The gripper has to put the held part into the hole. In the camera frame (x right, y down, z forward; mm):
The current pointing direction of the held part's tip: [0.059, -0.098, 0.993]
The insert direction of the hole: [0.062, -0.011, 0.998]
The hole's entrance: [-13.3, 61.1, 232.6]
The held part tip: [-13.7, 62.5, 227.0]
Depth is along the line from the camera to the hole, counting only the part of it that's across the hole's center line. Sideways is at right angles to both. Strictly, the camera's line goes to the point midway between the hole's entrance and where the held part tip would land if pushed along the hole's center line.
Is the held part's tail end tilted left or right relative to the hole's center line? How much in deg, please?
2° right

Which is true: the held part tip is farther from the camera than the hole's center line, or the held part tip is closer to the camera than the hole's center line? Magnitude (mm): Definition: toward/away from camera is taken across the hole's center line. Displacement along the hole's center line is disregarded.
1 mm farther

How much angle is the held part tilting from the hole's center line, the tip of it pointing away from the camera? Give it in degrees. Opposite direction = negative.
-5
